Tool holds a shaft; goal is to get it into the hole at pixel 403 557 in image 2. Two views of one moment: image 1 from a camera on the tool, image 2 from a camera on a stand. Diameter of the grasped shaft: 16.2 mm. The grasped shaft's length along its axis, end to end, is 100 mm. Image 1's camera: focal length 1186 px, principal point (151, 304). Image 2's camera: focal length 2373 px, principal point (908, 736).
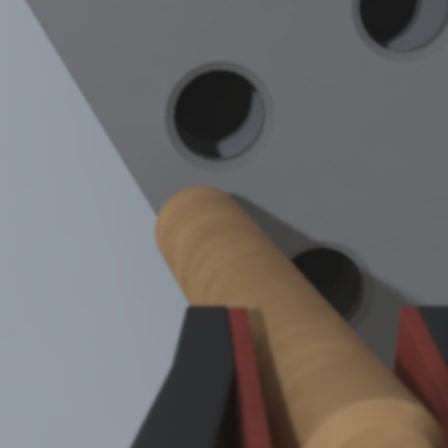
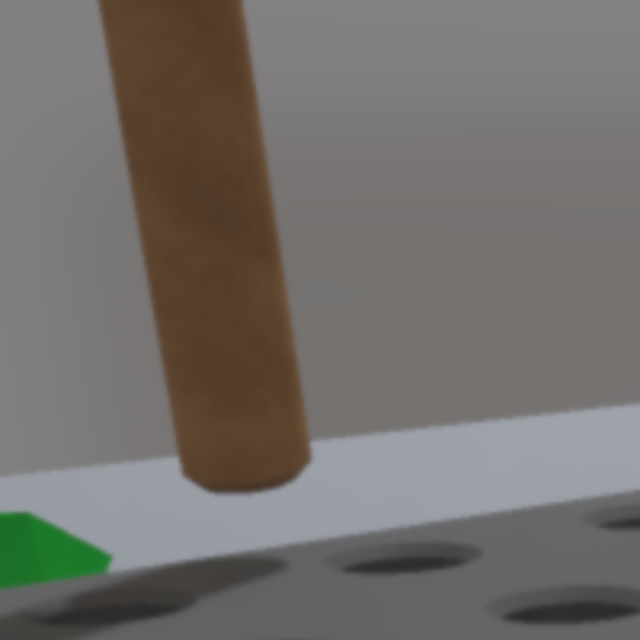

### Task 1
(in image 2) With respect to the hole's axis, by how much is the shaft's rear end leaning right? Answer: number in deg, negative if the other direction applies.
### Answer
-3.4
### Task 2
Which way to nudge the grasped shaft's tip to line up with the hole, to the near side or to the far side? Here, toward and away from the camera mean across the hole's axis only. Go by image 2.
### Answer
near side
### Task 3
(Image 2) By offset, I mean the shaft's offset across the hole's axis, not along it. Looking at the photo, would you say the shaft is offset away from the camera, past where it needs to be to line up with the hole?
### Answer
Yes
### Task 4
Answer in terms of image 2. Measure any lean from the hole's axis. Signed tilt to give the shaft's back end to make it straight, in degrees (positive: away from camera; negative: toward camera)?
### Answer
+7.9°
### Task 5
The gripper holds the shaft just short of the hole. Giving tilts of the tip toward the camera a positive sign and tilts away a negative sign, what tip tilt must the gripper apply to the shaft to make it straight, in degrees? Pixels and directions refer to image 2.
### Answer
+7.9°
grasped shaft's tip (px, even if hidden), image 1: (197, 227)
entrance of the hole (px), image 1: (220, 117)
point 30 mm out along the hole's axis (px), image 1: (231, 139)
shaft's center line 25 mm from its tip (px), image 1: (226, 267)
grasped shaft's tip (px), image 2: (249, 479)
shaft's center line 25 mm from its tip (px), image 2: (217, 285)
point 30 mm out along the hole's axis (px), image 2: (384, 321)
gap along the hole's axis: 10.3 mm
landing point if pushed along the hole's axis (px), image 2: (257, 558)
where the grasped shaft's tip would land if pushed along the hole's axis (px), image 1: (195, 216)
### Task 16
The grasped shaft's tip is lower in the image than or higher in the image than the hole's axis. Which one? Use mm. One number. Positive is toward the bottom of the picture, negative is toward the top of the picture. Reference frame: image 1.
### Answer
+18.5
